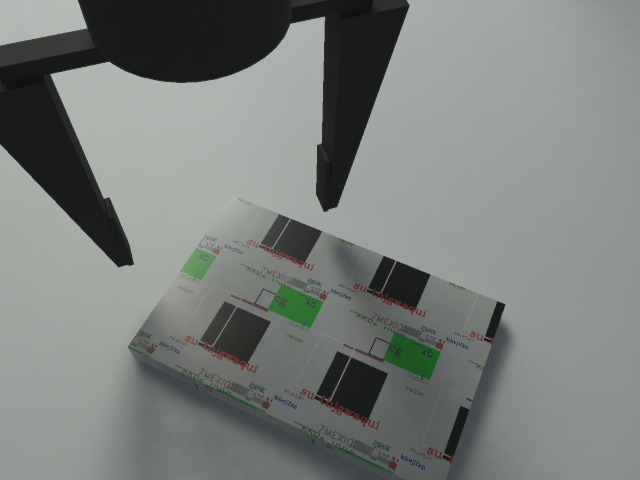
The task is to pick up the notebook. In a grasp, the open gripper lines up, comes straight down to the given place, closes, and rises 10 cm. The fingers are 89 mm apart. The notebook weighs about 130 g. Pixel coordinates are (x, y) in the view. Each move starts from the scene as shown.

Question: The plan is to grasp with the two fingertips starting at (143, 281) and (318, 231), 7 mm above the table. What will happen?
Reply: A finger hits the notebook on the way in.

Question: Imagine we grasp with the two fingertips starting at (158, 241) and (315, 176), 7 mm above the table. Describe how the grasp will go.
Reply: A finger catches its edge, and pushes it aside.
